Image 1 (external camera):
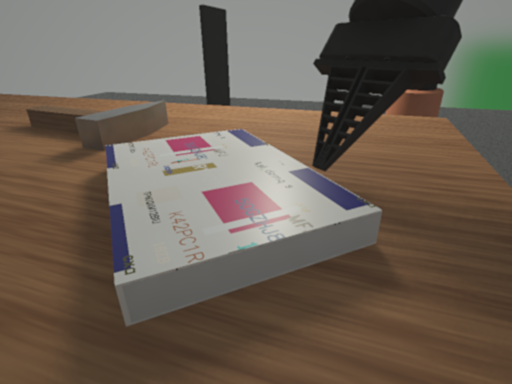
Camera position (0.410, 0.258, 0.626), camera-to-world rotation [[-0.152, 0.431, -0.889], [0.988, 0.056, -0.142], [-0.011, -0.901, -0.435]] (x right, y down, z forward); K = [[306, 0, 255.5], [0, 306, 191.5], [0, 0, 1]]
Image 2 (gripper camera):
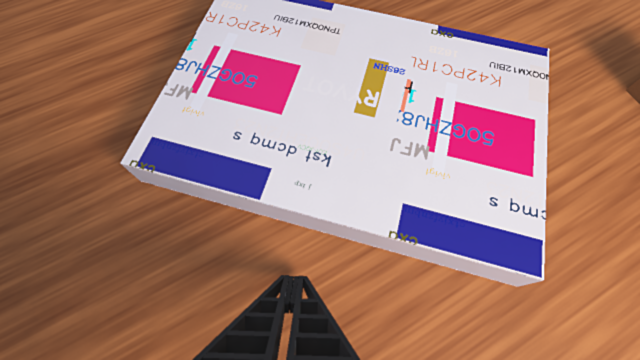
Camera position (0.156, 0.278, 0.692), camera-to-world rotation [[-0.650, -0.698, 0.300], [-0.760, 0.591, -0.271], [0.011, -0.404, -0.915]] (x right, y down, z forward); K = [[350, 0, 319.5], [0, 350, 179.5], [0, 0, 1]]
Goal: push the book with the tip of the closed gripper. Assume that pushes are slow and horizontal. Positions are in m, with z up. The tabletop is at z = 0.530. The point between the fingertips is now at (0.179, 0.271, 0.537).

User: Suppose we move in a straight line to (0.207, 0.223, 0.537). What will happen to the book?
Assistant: It slides along with almost no turn.

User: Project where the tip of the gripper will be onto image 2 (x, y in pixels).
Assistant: (334, 170)

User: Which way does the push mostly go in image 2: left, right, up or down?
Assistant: up

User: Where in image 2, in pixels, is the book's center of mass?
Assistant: (351, 112)

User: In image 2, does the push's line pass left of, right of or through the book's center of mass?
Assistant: Through it
